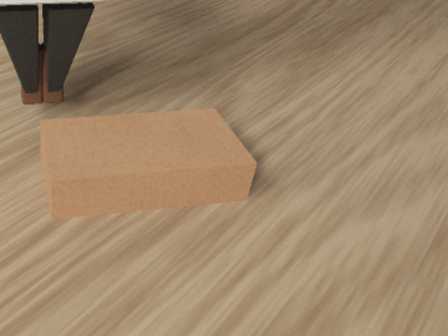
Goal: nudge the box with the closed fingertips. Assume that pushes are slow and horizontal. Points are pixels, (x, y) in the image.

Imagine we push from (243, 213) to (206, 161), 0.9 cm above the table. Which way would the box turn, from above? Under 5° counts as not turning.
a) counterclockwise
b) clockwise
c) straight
a
